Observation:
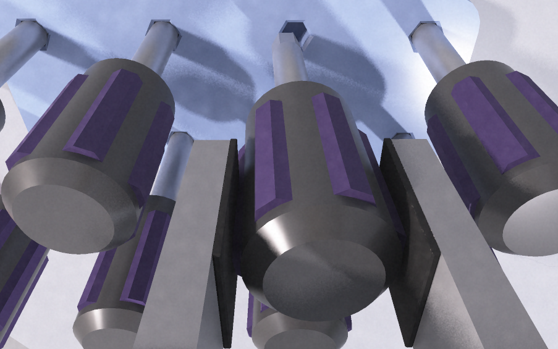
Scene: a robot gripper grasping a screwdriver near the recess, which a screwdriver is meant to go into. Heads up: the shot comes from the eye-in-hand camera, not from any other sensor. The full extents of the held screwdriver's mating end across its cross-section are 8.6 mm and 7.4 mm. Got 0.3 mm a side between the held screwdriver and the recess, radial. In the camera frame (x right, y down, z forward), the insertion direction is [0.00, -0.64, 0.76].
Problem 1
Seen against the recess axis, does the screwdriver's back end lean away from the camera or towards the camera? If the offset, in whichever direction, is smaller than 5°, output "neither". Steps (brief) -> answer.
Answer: Tip at (285, 44)
50 mm back along its center line: (298, 125)
If it were straight, that would be at (288, 136)
The difference has a component of 9.8 px towards the camera
At about 3.99 px/mm, that's 9.8 / 3.99 = 2.5 mm
Its back end leans asin(2.5 / 50) = 3° that way, so its tip points away from the camera
So: neither
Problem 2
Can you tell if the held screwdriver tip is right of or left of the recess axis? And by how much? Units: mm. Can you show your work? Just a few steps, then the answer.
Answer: Tip at (285, 44), recess at (295, 36)
Gap along the axis ≈ 5.9 mm
Pushed straight in, it lands at (285, 37)
Its miss has a component of 9.7 px left
Scale that way ≈ 3.21 px/mm
Offset = 9.7 / 3.21 = 3.0 mm
So: Left, 3.0 mm
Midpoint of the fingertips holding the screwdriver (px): (308, 182)
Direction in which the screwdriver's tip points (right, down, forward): [-0.04, -0.60, 0.80]
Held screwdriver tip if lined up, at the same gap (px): (295, 43)
